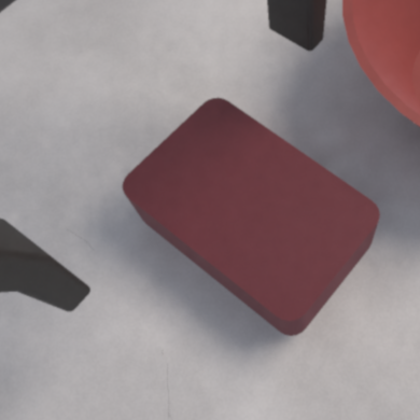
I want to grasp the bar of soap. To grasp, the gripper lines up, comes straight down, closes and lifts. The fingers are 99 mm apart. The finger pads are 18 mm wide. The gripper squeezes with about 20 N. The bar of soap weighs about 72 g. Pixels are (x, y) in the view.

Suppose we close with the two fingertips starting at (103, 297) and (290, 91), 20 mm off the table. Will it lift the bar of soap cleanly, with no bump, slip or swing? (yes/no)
yes
